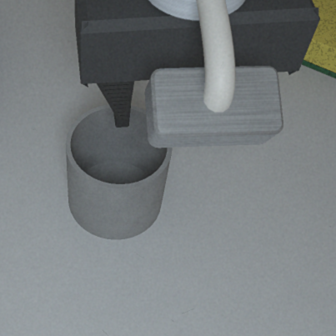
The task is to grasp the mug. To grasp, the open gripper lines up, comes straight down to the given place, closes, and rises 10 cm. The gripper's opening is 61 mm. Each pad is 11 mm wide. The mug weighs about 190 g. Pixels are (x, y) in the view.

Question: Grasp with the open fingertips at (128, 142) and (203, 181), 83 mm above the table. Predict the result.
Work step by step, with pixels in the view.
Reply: Way in: clear.
Between the pads: nothing. They close 7 mm short of it.
Answer: The fingers miss it, and close on air.
